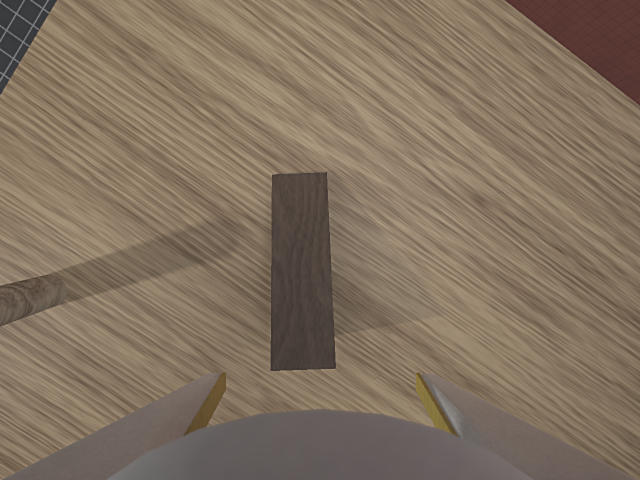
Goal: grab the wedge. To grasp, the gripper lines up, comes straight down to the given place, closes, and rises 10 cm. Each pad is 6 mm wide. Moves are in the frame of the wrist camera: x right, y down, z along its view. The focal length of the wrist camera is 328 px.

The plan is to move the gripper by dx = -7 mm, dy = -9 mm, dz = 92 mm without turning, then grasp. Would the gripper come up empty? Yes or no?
Yes

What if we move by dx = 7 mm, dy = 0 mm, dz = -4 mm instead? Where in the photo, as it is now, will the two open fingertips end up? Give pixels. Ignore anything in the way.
(244, 386) and (442, 386)

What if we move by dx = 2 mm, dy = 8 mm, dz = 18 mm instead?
(245, 382) and (405, 383)
